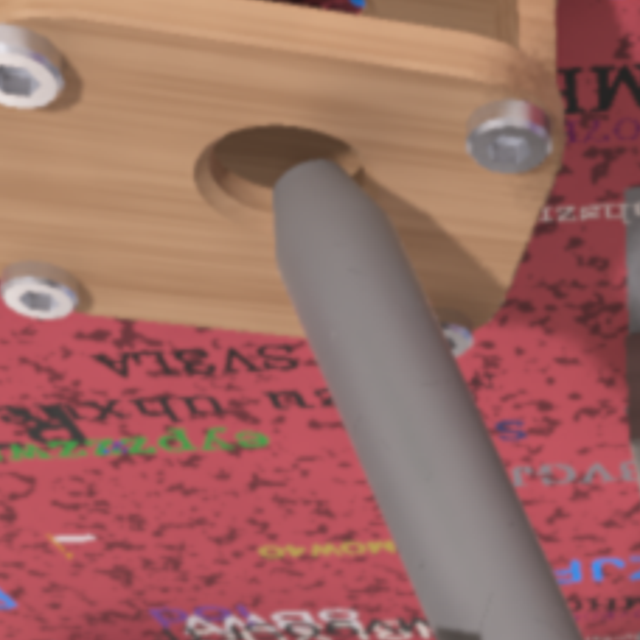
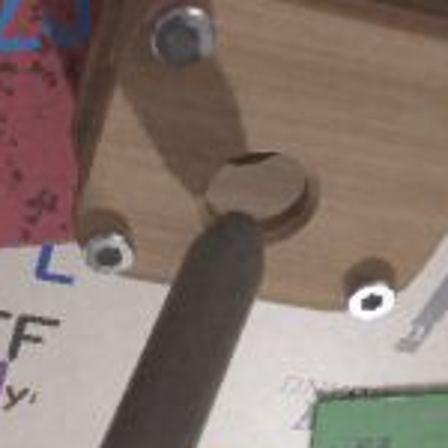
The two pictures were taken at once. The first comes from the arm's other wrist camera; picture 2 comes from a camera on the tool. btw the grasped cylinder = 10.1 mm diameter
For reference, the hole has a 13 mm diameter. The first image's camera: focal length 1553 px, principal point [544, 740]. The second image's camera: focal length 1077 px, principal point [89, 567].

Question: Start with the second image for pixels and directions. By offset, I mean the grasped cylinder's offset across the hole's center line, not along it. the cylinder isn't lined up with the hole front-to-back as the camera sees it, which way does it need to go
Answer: forward, toward the camera
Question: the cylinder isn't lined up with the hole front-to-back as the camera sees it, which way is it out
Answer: back, away from the camera
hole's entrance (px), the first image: [287, 183]
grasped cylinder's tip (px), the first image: [309, 188]
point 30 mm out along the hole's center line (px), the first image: [279, 514]
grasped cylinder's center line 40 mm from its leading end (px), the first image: [495, 607]
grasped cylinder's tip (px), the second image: [239, 231]
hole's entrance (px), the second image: [258, 201]
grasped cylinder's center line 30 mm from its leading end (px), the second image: [163, 411]
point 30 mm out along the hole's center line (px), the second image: [285, 388]
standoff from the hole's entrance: 0.0023 m
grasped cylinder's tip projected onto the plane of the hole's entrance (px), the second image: [237, 218]
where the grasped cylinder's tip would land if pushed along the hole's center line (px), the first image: [310, 163]
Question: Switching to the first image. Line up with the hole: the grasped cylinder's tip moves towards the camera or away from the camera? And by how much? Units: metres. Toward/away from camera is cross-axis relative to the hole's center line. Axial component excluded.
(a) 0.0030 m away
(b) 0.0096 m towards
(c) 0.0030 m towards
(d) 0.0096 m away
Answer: a
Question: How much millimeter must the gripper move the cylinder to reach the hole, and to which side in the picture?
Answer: 1.8 mm to the left
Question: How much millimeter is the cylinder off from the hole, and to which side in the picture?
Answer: 1.8 mm to the right
